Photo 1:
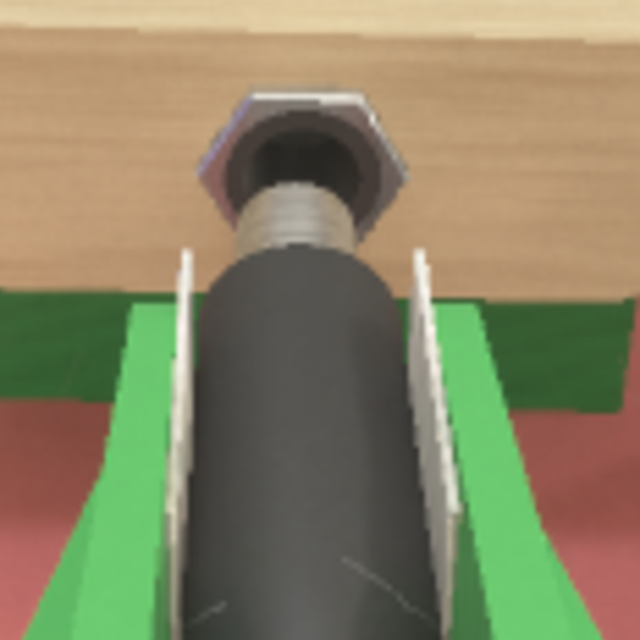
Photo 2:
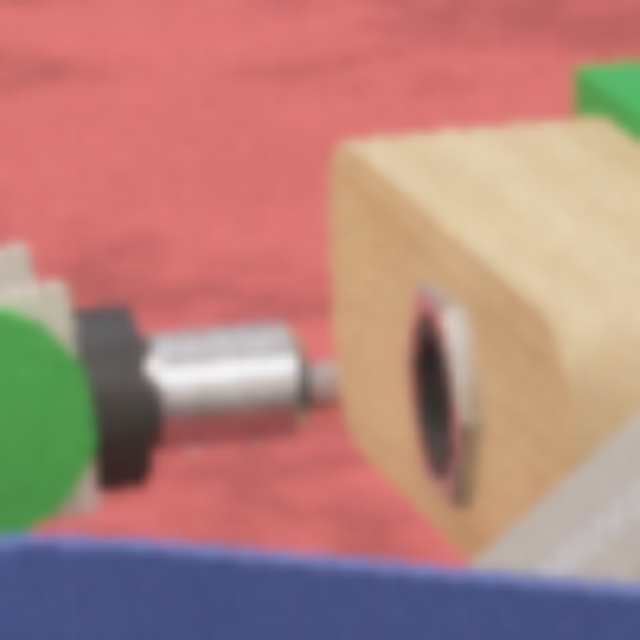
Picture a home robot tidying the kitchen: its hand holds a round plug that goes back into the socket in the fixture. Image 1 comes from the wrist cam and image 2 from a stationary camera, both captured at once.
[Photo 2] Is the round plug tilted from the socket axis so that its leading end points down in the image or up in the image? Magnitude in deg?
0°
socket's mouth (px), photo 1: (302, 179)
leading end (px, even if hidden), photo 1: (294, 224)
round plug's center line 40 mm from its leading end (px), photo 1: (309, 599)
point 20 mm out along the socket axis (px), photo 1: (309, 316)
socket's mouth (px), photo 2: (433, 395)
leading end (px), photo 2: (302, 378)
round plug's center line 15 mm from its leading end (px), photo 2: (122, 397)
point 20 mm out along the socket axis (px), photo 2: (194, 419)
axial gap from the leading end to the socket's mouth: 10.7 mm
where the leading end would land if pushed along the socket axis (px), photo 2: (429, 366)
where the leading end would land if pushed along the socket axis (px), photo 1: (292, 157)
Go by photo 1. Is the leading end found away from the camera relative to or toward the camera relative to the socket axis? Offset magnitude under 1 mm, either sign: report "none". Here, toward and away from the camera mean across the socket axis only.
toward
